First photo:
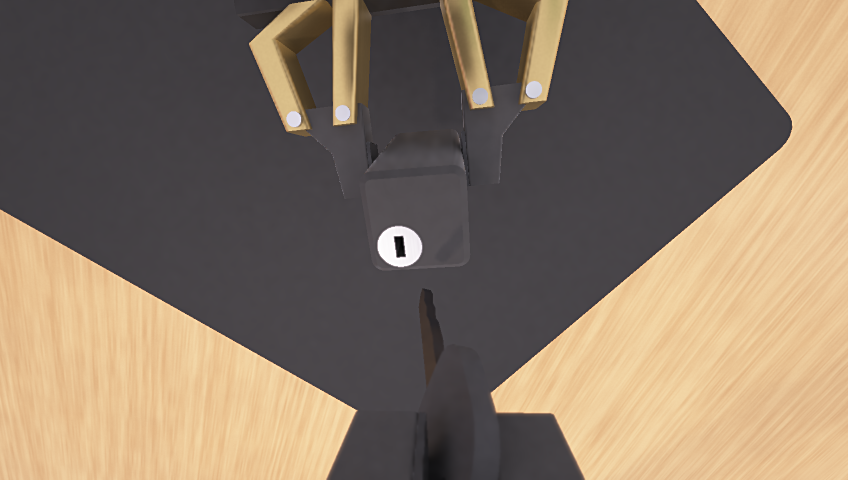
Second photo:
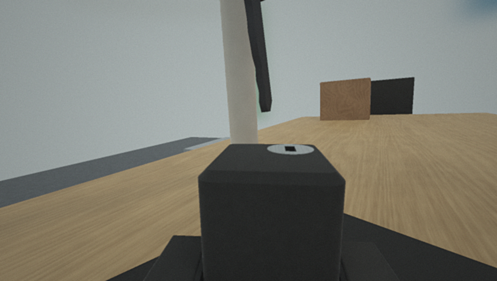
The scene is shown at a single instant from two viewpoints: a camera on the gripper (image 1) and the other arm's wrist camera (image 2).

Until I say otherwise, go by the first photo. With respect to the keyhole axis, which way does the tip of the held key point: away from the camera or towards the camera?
away

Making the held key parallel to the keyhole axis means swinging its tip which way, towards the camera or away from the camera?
towards

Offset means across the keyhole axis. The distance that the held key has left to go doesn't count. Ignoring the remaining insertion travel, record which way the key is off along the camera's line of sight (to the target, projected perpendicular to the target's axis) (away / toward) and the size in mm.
Away, 7.1 mm

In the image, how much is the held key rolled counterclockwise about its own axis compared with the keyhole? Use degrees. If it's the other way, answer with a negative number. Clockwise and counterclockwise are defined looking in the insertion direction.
-22.9

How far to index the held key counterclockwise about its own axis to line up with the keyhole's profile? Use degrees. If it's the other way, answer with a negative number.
+22.9

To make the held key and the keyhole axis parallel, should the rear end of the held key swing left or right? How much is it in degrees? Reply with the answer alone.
left, 6.7°

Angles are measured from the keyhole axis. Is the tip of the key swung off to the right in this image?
No.
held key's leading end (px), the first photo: x=425, y=292
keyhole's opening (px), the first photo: x=399, y=246
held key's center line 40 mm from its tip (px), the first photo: x=443, y=419
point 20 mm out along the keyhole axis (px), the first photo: x=389, y=284
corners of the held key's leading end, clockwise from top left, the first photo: x=422, y=288, x=430, y=290, x=428, y=296, x=420, y=294
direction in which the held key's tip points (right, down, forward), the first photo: [-0.07, -0.38, 0.92]
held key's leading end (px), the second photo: x=265, y=111
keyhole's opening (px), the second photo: x=290, y=148
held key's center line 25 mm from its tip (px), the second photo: x=254, y=22
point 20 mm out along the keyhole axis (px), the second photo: x=291, y=69
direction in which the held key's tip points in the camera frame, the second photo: [0.14, 0.97, 0.18]
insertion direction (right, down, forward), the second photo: [0.01, 0.98, 0.18]
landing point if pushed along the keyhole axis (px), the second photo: x=265, y=142
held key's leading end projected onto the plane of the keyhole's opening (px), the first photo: x=427, y=274
